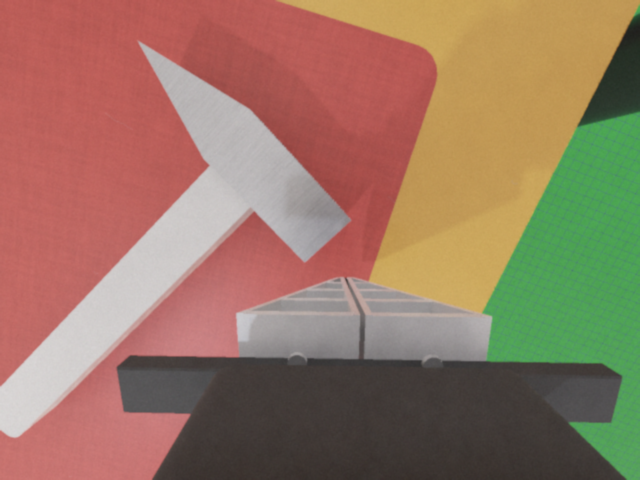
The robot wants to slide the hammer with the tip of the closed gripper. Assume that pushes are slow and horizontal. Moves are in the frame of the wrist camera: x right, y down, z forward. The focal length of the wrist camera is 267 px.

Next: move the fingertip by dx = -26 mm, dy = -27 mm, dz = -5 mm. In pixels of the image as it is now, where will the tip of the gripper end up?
(293, 239)

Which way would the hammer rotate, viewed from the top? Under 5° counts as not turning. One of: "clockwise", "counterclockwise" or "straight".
straight

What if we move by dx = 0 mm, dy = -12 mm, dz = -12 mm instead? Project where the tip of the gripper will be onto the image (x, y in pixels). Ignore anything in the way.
(347, 272)

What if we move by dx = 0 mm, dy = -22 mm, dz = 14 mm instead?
(342, 248)

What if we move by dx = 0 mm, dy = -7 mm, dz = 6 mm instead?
(344, 277)
